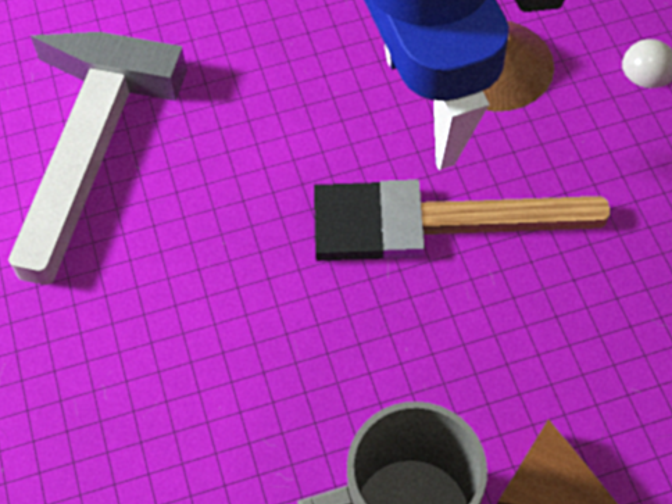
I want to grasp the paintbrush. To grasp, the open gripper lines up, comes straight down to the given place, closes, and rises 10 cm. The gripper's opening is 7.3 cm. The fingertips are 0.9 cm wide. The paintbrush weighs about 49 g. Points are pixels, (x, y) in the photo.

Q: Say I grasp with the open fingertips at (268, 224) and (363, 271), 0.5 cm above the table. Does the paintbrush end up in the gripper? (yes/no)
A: no
